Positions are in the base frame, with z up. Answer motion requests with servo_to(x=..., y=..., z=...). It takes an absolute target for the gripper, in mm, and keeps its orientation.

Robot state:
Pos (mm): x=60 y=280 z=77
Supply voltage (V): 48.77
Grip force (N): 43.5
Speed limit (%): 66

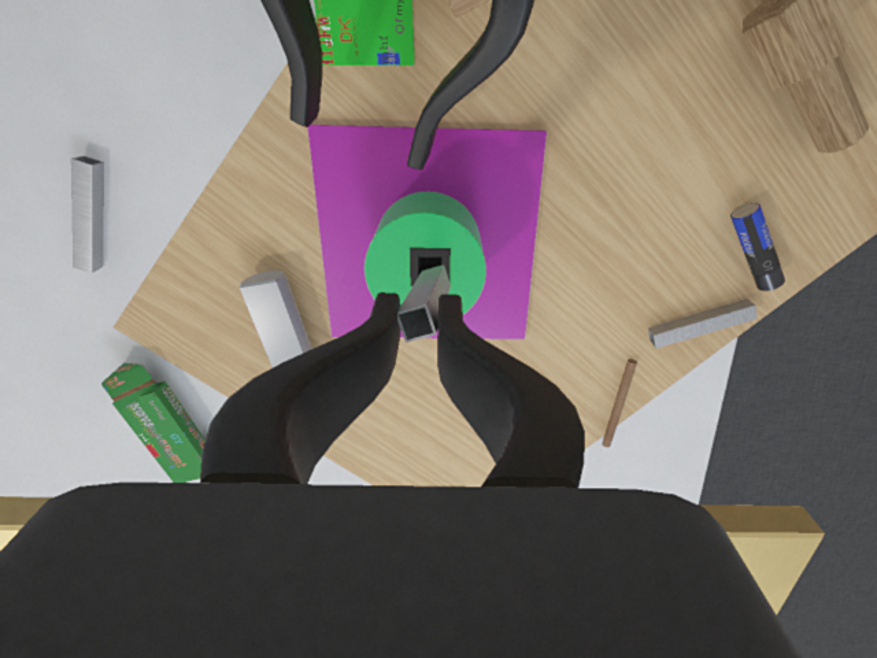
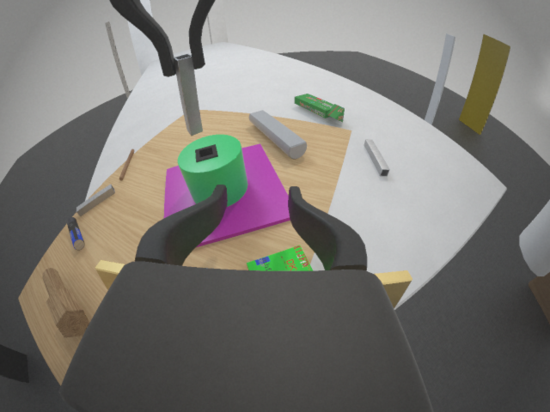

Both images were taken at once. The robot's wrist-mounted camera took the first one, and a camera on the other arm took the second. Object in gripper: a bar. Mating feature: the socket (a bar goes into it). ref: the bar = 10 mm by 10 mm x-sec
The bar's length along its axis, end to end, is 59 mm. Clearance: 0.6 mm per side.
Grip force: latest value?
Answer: 43.5 N

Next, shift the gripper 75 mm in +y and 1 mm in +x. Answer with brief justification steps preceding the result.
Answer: Now at x=60 y=280 z=77
Move by x=1 y=75 z=0
x: 60 + 1 = 61
y: 280 + 75 = 355
z: 77 + 0 = 77
Answer: servo_to(x=61, y=355, z=77)
